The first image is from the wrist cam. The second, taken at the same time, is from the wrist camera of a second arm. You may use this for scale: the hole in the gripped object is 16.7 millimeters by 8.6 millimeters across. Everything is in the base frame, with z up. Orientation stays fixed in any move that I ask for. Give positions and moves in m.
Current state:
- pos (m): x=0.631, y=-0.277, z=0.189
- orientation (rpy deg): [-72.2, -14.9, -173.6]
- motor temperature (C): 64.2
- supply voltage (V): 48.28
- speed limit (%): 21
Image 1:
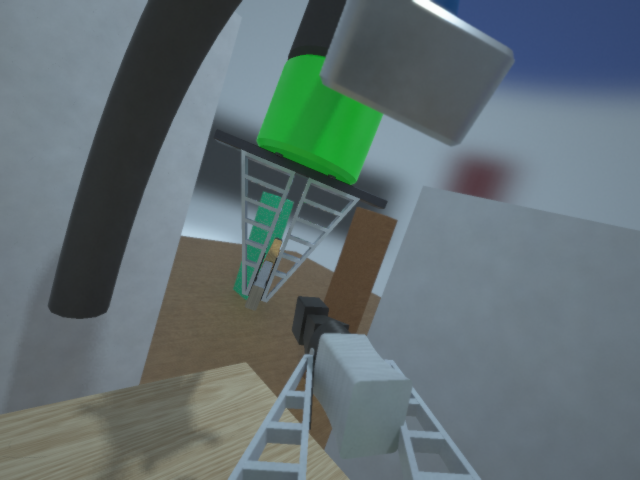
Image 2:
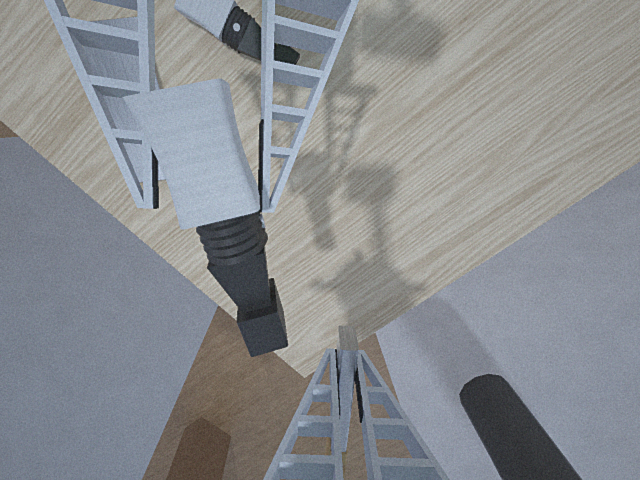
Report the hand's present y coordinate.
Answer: -0.277
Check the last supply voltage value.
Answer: 48.28 V
